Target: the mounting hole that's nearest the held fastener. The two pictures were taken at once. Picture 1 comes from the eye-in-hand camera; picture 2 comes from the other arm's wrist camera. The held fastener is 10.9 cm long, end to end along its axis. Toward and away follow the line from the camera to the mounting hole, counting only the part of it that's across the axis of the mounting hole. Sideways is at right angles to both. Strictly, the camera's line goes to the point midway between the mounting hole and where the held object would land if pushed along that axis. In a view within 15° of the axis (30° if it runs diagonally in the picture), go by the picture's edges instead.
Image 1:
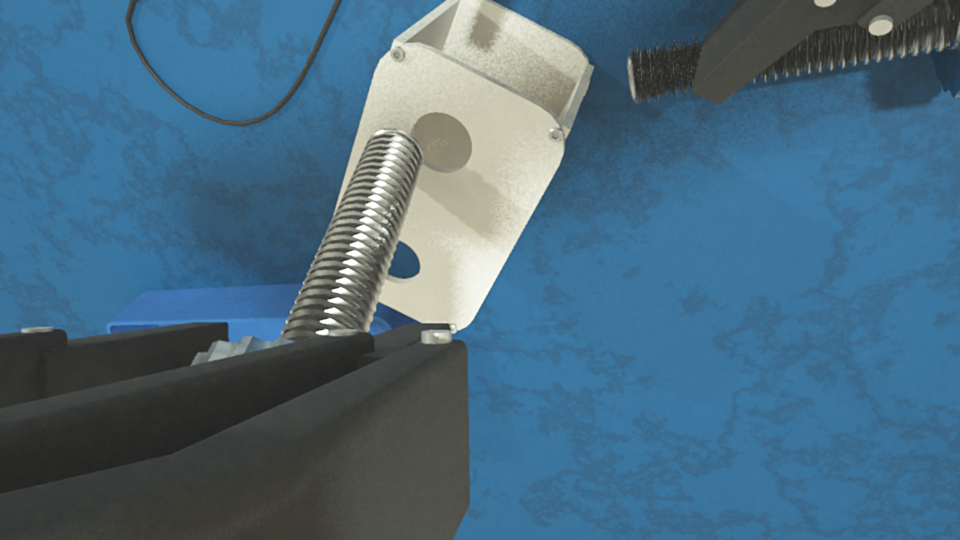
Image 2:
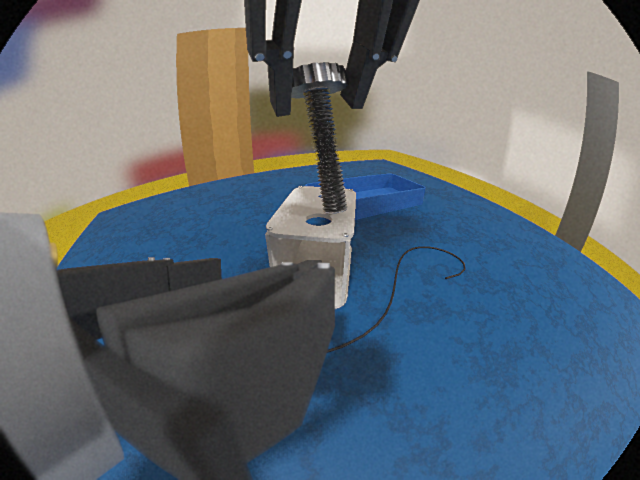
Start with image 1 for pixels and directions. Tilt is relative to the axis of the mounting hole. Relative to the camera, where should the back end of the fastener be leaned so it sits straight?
Toward the camera
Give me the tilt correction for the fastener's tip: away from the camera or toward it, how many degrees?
Away from the camera, 3.7°
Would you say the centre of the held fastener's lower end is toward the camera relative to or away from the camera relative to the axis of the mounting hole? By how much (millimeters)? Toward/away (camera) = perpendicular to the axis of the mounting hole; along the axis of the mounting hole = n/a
away, 11 mm
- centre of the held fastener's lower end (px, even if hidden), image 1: [395, 152]
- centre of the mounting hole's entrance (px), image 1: [440, 143]
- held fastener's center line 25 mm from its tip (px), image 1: [376, 201]
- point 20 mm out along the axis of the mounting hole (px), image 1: [420, 170]
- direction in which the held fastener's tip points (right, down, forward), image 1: [0.13, -0.72, 0.68]
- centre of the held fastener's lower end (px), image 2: [335, 210]
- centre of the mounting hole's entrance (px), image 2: [318, 219]
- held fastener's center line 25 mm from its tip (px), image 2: [330, 179]
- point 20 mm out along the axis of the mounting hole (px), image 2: [318, 195]
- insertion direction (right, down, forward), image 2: [0.00, 0.85, 0.52]
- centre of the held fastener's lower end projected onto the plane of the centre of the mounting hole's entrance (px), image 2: [335, 216]
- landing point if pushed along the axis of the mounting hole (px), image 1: [400, 146]
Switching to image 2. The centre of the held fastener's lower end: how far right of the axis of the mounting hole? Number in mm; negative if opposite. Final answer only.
13
